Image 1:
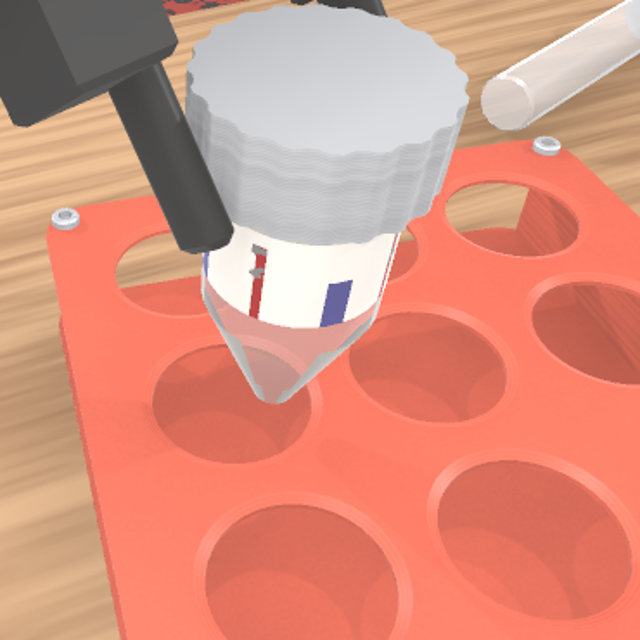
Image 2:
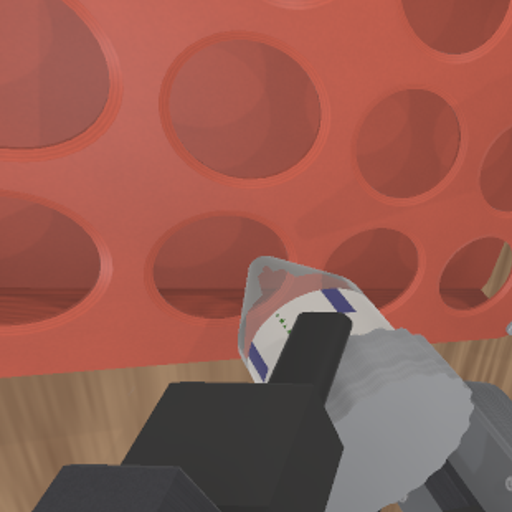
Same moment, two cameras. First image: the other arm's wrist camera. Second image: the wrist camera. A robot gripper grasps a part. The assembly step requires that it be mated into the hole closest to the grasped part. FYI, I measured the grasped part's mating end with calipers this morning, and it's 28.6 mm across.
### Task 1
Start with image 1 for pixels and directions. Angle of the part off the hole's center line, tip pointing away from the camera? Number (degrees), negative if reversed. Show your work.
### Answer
Tip at (272, 388)
50 mm back along its center line: (310, 165)
If it were straight, that would be at (295, 152)
The difference has a component of 11.1 px toward the camera
At about 3.88 px/mm, that's 11.1 / 3.88 = 2.9 mm
Its rear end leans asin(2.9 / 50) = 3° that way, so its tip points away from the camera
=> +3
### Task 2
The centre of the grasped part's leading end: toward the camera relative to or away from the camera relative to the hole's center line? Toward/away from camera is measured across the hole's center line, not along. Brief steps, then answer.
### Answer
Image 1: tip at (272, 388), hole at (231, 396)
Image 2: tip at (264, 268), hole at (226, 272)
Let g be the gap along the axis, d the offset away from image 1's camera, and s the offset to the right in image 1
s ≈ 7.5 mm
In image 1 it looks 1.8 mm out along the axis: 0.67 g + 0.75 d - 0.03 s = 1.8
In image 2 it looks 2.0 mm out along the axis: 0.57 g - 0.59 d - 0.57 s = 2.0
Solving: g = 7.2 mm, d = -3.7 mm
=> toward
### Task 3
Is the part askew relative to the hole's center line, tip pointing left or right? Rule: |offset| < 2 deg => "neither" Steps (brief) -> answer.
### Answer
Tip at (272, 388)
50 mm back along its center line: (310, 165)
If it were straight, that would be at (295, 152)
The difference has a component of 15.4 px right
At about 7.15 px/mm, that's 15.4 / 7.15 = 2.2 mm
Its rear end leans asin(2.2 / 50) = 3° that way, so its tip points left
=> left
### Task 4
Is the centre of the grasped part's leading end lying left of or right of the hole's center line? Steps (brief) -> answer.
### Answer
Tip at (272, 388), hole at (231, 396)
Gap along the axis ≈ 7.1 mm
Pushed straight in, it lands at (270, 413)
Its miss has a component of 39.8 px right
Scale that way ≈ 5.29 px/mm
Offset = 39.8 / 5.29 = 7.5 mm
=> right
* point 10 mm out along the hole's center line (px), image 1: (233, 359)
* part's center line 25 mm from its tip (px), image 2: (305, 326)
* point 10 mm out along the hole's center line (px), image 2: (237, 294)
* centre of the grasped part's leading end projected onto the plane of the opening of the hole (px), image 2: (255, 253)
